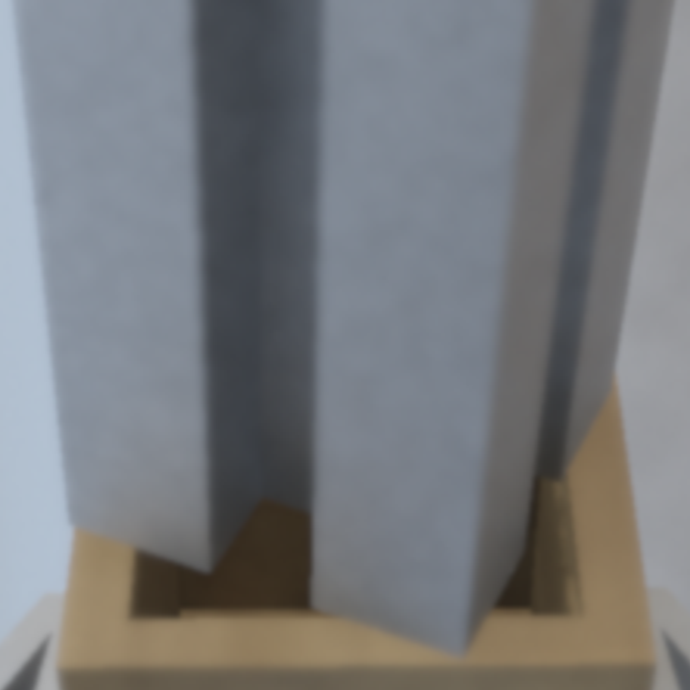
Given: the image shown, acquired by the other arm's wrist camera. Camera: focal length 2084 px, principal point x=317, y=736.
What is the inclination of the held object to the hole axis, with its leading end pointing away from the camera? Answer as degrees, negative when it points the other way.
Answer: 2
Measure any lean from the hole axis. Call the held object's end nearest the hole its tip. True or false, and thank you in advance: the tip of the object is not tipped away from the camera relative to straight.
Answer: False
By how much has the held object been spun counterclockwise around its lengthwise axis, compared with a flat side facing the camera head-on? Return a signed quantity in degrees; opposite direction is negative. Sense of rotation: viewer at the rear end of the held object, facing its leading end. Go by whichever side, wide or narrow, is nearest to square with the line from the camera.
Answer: -22
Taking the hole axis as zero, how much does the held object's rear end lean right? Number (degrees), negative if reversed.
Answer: 2
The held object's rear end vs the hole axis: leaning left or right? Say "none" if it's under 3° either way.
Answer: none
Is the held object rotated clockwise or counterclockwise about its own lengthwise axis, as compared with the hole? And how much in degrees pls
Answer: 24° clockwise
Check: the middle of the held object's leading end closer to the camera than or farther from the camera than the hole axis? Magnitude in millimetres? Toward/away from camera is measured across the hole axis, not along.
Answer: 0.0 mm
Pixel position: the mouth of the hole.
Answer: x=354, y=468
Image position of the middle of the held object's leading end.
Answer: x=349, y=455
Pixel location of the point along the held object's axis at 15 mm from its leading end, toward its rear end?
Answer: x=358, y=196
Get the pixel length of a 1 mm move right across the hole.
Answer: 20.4
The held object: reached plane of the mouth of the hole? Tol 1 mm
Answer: yes
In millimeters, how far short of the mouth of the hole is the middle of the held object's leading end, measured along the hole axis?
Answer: 0.8 mm
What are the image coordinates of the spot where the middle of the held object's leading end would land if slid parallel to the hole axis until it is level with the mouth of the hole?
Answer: x=349, y=468
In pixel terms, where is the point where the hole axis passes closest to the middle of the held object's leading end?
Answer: x=354, y=455
